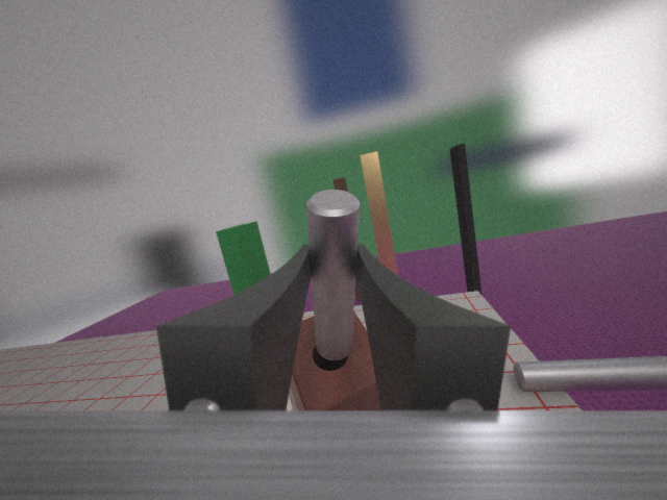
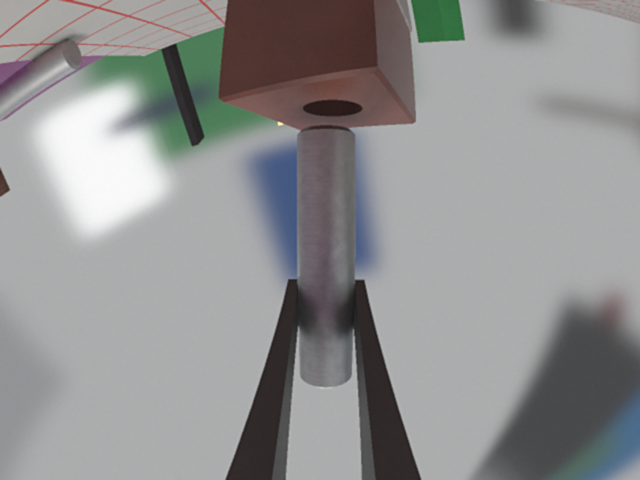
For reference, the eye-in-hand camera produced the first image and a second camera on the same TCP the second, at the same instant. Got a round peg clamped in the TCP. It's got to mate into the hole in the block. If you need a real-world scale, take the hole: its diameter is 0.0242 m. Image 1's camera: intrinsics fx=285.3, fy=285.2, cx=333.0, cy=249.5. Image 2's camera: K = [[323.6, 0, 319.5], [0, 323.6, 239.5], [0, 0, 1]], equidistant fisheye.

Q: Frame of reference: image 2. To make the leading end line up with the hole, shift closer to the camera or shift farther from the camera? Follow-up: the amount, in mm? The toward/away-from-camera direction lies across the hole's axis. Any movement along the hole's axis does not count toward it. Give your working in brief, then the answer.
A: Image 2: leading end at x=326, y=130, hole at x=332, y=108
Image 1: leading end at x=334, y=346, hole at x=330, y=353
Let g be the gap along the axis, d the offset away from image 2's camera, and s the offset to the right in image 2
s ≈ -2.6 mm
In image 2 it looks 8.8 mm out along the axis: 0.96 g + 0.29 d = 8.8
In image 1 it looks 4.7 mm out along the axis: 0.54 g + 0.84 d + 0.01 s = 4.7
Solving: g = 9.3 mm, d = -0.3 mm
=> farther, 0.3 mm
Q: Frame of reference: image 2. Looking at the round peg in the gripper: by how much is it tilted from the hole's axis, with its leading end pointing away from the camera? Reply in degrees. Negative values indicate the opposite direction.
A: -1
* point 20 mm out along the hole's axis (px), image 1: x=329, y=335
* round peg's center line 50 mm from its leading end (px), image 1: x=333, y=291
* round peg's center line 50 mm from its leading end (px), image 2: x=326, y=255
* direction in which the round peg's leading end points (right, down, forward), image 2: [0.00, -0.99, -0.12]
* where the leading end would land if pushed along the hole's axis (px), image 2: x=326, y=108
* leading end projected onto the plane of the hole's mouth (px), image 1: x=334, y=354
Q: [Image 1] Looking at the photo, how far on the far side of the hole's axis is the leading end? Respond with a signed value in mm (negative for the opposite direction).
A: -0.4
